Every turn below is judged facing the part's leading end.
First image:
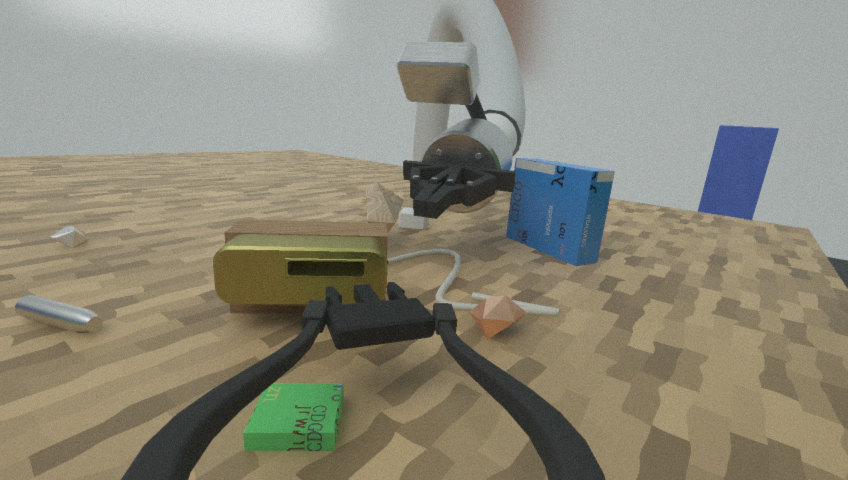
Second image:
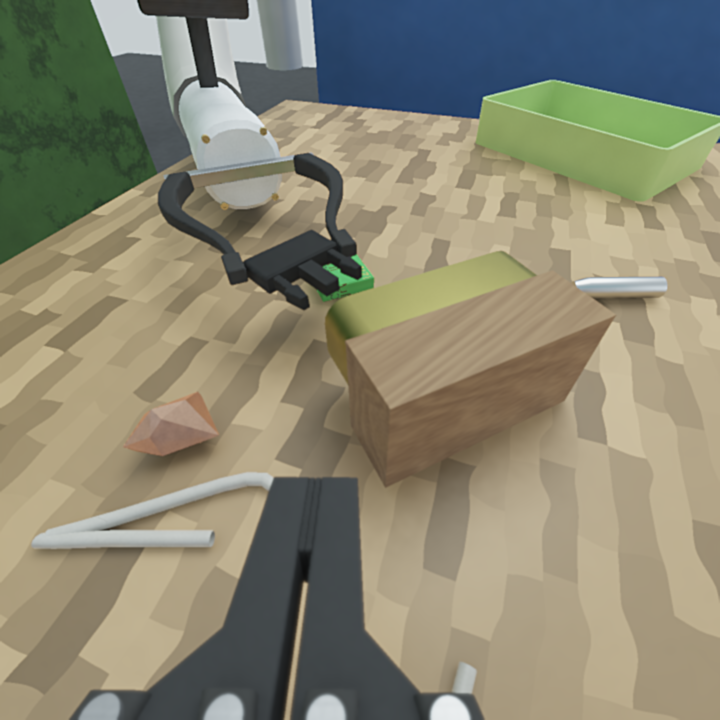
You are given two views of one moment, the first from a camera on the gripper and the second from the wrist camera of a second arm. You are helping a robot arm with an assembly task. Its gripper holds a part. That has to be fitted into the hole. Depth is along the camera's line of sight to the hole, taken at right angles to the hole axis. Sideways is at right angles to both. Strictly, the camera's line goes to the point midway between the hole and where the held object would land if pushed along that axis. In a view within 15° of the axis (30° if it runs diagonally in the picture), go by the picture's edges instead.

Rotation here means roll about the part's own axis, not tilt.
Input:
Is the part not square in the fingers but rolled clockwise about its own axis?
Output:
No
